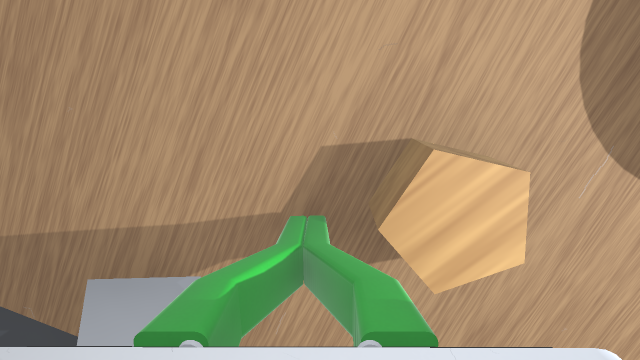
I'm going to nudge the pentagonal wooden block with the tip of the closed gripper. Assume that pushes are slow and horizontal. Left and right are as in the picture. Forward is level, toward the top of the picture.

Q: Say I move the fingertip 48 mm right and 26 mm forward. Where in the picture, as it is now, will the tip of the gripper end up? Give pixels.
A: (423, 176)

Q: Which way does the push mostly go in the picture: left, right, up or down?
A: right

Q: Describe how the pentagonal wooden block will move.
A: It slides, and turns clockwise by about 40° (seen from above).

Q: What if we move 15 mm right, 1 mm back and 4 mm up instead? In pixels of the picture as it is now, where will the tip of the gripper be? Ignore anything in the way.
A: (342, 239)

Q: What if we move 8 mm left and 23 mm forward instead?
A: (288, 183)
